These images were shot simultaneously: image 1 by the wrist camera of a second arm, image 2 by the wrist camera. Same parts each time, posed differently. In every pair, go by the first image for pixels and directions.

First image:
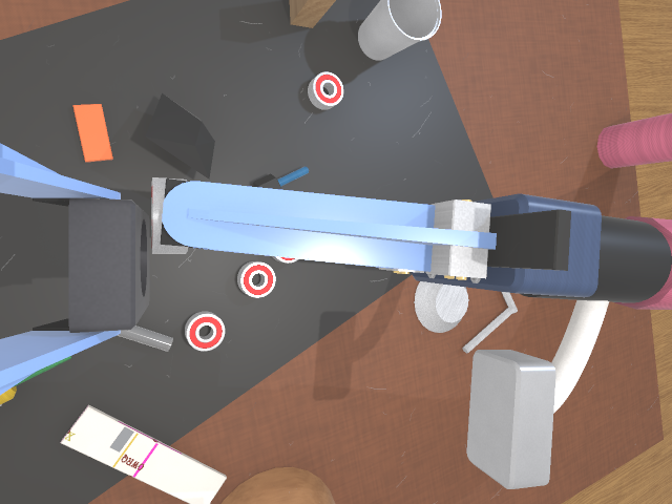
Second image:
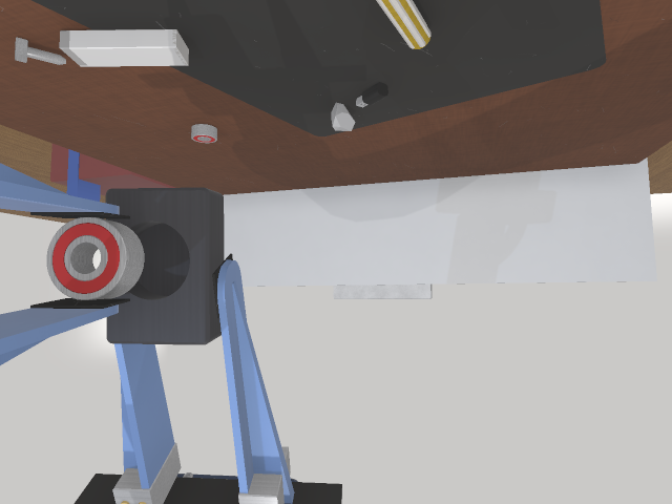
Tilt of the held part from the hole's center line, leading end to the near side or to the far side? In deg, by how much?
Near side, 5 degrees
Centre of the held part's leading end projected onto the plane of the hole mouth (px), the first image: (144, 215)
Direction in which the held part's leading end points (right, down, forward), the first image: [-0.92, 0.00, -0.40]
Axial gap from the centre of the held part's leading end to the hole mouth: 3 mm

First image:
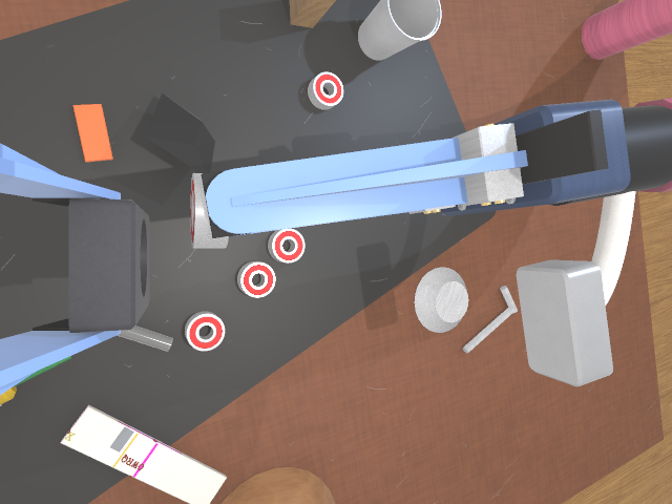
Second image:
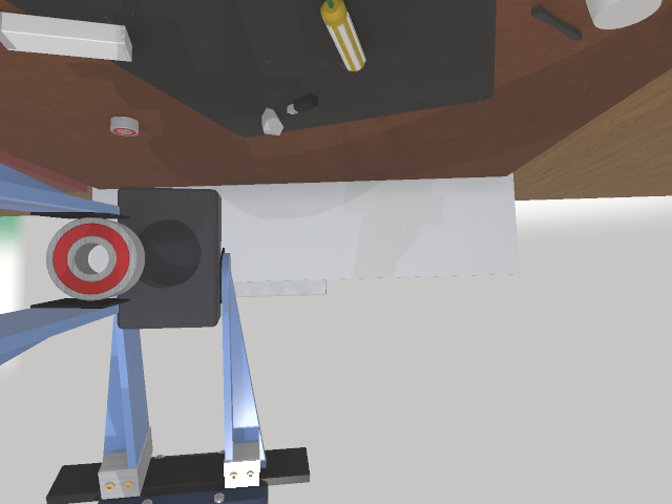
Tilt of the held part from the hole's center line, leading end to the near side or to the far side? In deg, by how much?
Near side, 2 degrees
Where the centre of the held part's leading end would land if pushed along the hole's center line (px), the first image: (143, 209)
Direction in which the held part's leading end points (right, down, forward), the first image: [-0.93, 0.00, -0.36]
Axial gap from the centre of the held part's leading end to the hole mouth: 17 mm

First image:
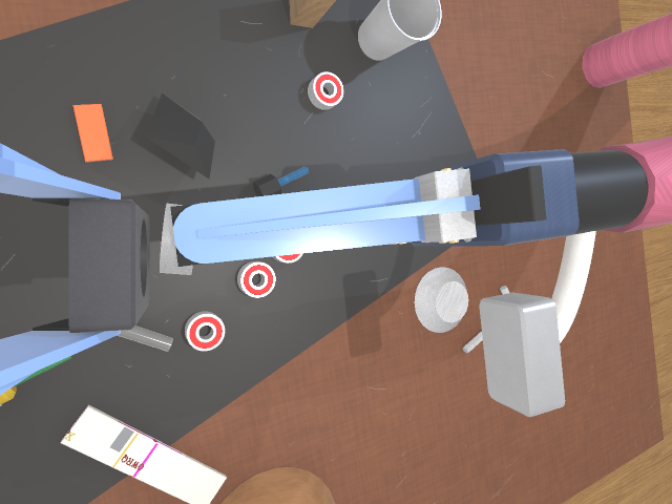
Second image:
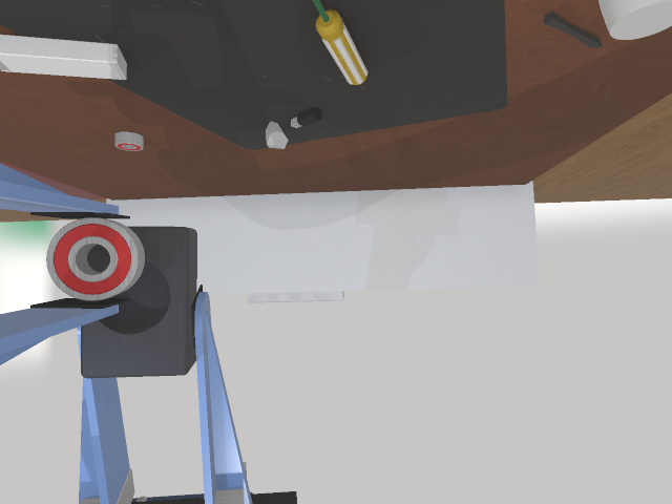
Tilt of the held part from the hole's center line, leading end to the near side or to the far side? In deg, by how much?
0 degrees
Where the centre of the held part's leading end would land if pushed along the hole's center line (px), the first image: (147, 237)
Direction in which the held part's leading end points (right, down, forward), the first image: [-0.94, -0.10, -0.32]
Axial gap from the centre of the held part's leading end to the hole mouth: 6 mm

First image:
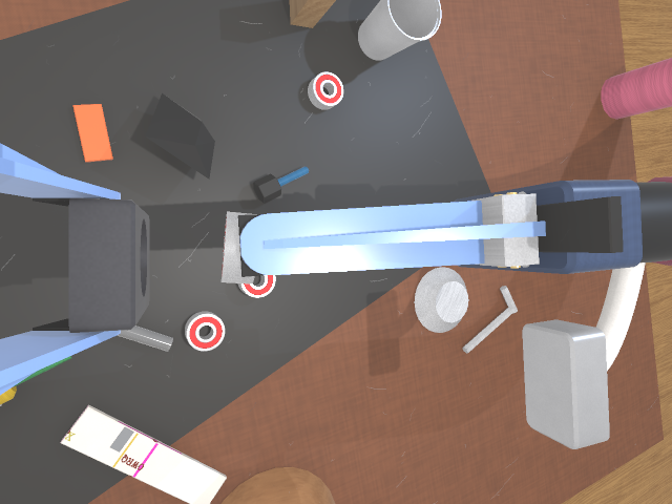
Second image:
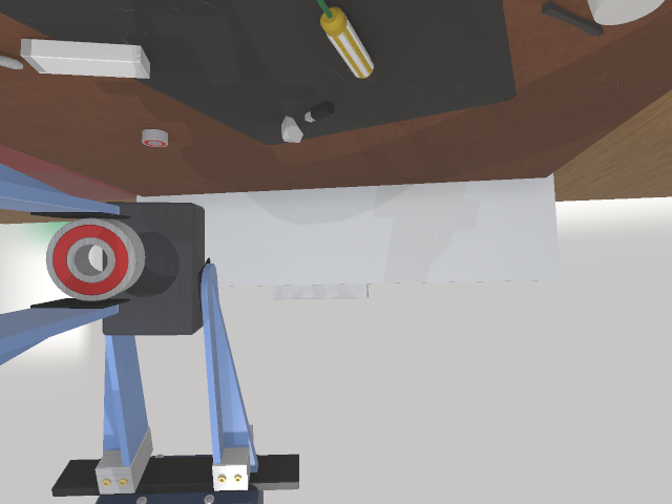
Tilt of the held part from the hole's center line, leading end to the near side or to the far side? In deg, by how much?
Far side, 4 degrees
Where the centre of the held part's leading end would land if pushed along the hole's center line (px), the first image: (144, 246)
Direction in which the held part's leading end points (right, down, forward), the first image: [-0.96, -0.08, -0.26]
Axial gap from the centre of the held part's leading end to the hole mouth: 28 mm

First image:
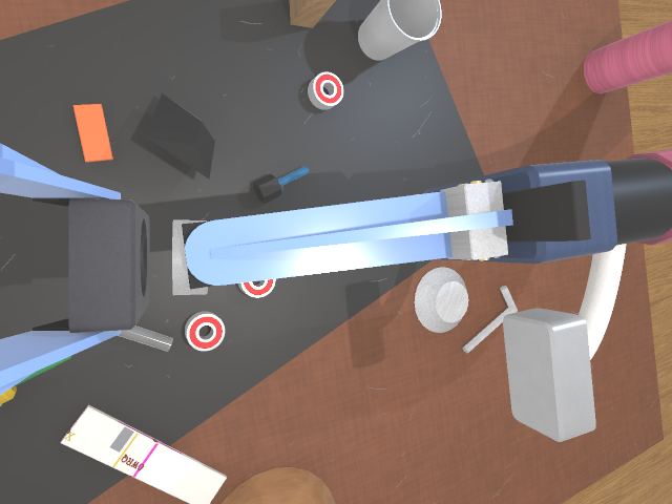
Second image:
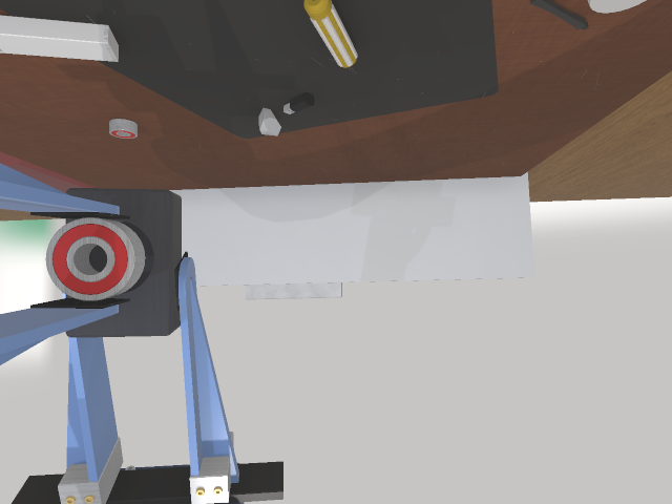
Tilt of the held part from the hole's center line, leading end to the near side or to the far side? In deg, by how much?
0 degrees
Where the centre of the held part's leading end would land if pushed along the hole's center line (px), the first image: (144, 257)
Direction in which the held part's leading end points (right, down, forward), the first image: [-0.95, 0.00, -0.32]
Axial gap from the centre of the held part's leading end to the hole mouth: 10 mm
